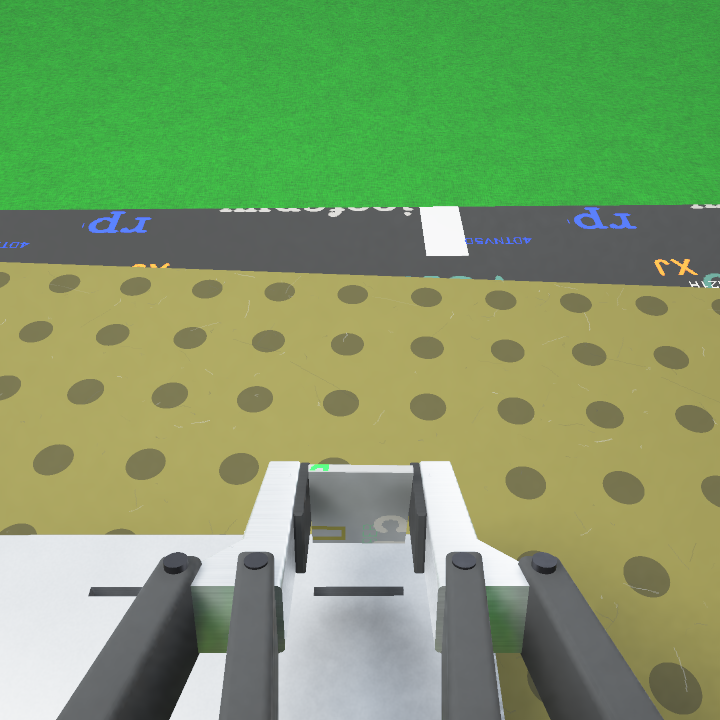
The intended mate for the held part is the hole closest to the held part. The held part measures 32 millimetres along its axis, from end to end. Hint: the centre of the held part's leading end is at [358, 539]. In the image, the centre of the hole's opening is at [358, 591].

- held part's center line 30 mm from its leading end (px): [360, 473]
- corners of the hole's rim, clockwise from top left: [314, 586], [403, 586], [404, 595], [313, 595]
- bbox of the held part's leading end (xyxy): [312, 535, 404, 544]
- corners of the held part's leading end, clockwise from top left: [313, 535], [404, 536], [404, 544], [312, 543]
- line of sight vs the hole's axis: 28°
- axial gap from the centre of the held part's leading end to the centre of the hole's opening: 16.8 mm
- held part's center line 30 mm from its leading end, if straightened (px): [358, 470]
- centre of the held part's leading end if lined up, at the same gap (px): [358, 559]
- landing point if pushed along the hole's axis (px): [358, 572]

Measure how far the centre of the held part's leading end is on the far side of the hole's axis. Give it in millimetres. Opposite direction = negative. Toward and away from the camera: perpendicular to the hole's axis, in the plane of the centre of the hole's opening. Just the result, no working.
5.6

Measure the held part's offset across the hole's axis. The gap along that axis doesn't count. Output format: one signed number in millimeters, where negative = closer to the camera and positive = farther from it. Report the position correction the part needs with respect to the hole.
-5.6

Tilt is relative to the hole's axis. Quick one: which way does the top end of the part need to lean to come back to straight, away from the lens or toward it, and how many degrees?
Away from the lens, 2°

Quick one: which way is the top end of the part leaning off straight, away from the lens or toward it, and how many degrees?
Toward the lens, 2°
